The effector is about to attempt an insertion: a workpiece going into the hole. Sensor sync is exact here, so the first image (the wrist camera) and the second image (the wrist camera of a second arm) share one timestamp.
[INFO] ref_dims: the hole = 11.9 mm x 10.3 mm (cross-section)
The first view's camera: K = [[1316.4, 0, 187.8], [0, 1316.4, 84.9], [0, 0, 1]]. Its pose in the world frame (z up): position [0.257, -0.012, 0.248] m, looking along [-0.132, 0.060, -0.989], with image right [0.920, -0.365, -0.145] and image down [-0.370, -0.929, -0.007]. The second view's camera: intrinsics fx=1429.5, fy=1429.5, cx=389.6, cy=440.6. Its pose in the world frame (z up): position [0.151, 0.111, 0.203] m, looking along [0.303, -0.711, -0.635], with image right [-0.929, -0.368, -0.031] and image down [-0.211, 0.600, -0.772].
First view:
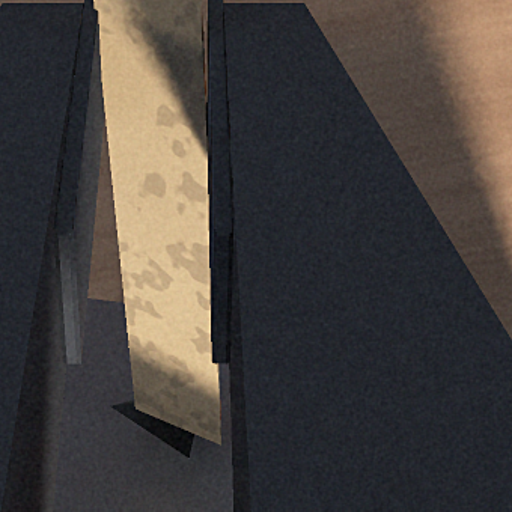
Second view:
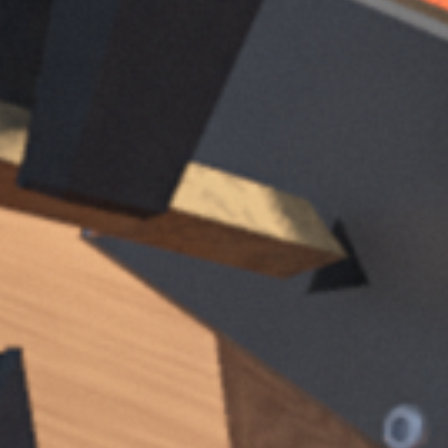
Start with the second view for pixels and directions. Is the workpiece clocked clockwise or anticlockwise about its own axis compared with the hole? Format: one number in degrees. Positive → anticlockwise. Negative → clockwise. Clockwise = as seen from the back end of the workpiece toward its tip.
+10
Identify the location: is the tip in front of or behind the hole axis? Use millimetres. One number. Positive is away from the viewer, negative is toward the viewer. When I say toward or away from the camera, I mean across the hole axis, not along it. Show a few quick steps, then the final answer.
The second view: tip at [315, 246], hole at [337, 264]
The first view: tip at [192, 410], hole at [168, 414]
Let g be the gap along the axis, d the offset away from the second view's camera, and s the offset downward in the second view
s ≈ -1.7 mm
In the second view it looks 3.4 mm out along the axis: 0.69 g + 0.72 d = 3.4
In the first view it looks 2.7 mm across the axis (right is positive): 1.0 d - 0.04 s = 2.7
Solving: g = 2.2 mm, d = 2.6 mm
Answer: +2.6
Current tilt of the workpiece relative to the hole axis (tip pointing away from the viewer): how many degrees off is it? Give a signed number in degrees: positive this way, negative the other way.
+3
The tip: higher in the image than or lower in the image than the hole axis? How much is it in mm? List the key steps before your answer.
Tip at [315, 246], hole at [337, 264]
Gap along the axis ≈ 2.2 mm
Pushed straight in, it lands at [326, 249]
Its miss has a component of 12.9 px toward the top of the picture
Scale that way ≈ 7.47 px/mm
Offset = 12.9 / 7.47 = 1.7 mm
Answer: 1.7 mm higher
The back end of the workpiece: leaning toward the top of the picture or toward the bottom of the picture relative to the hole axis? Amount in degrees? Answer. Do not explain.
2° up
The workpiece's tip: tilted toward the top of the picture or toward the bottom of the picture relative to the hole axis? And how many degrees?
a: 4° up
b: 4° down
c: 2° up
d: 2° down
d
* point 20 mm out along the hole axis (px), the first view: [166, 282]
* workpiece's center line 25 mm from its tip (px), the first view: [181, 245]
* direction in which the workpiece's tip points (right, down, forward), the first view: [0.05, 0.82, 0.58]
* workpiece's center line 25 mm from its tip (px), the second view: [181, 208]
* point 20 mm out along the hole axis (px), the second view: [228, 240]
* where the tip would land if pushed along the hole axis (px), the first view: [192, 424]
